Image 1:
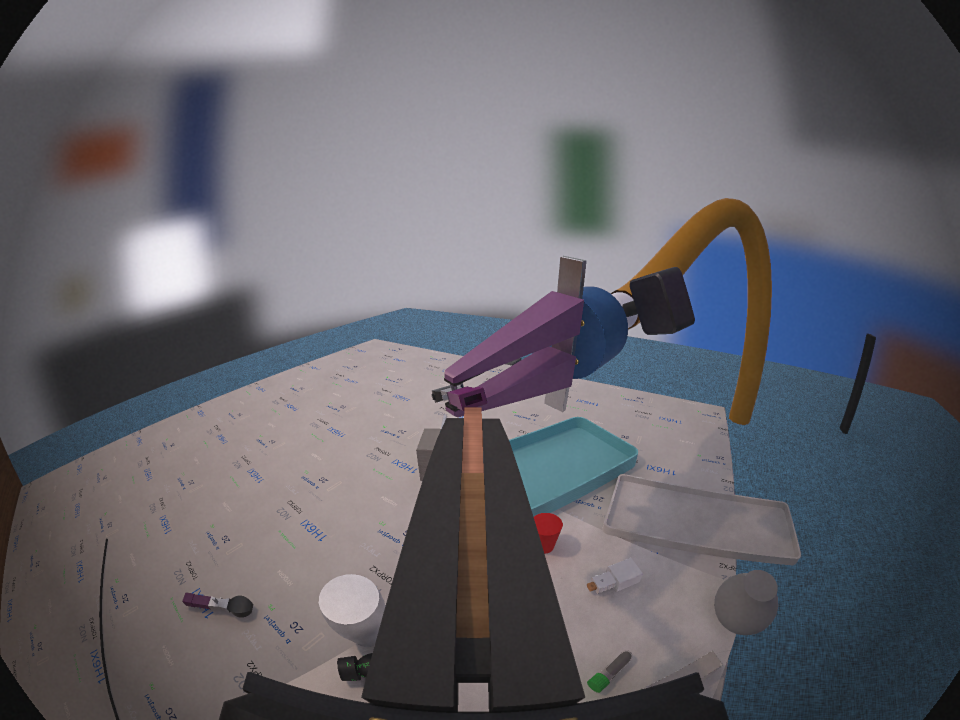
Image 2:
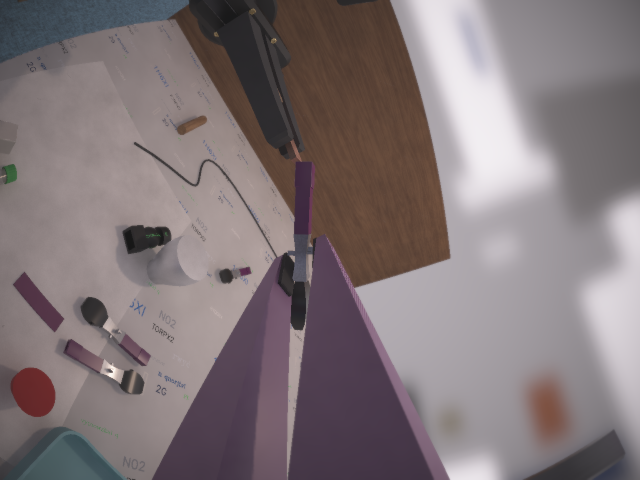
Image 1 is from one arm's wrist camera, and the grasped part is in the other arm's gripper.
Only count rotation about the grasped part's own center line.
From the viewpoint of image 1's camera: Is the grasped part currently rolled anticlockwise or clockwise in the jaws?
Anticlockwise

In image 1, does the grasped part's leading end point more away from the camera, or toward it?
Toward
